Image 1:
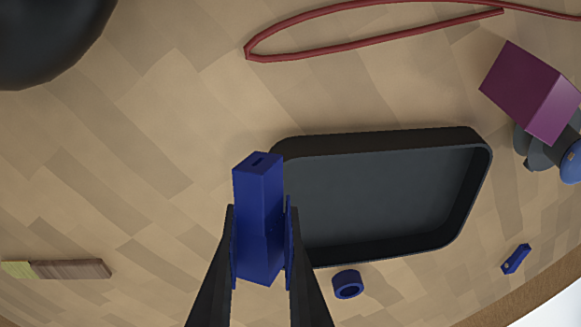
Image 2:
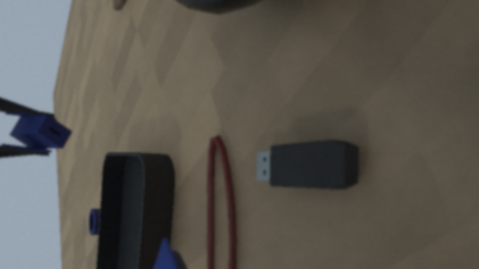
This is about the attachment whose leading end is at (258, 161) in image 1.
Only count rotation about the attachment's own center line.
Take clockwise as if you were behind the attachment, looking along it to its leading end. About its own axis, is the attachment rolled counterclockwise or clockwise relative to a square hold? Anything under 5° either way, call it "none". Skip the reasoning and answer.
Counterclockwise
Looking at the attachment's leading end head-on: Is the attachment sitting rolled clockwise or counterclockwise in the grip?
Clockwise
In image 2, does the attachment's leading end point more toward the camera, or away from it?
Toward
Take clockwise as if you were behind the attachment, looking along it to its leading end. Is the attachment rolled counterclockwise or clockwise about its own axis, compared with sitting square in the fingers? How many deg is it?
Counterclockwise, 24.8°
